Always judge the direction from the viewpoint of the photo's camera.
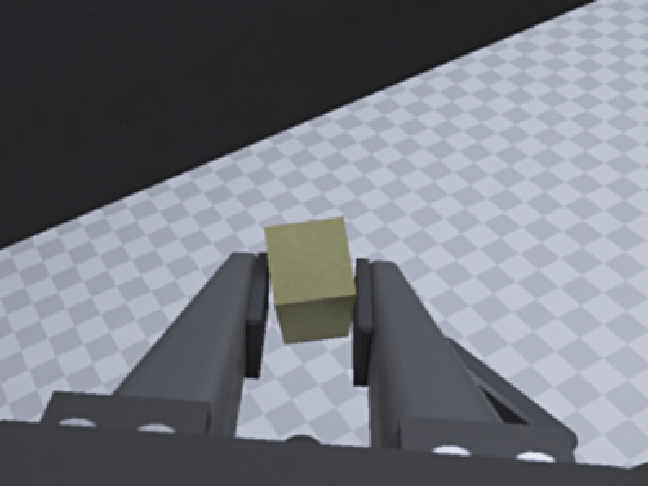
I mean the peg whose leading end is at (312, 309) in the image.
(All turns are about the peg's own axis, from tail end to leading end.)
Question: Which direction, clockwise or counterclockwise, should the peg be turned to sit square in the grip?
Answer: Clockwise
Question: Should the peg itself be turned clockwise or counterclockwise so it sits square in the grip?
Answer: Clockwise
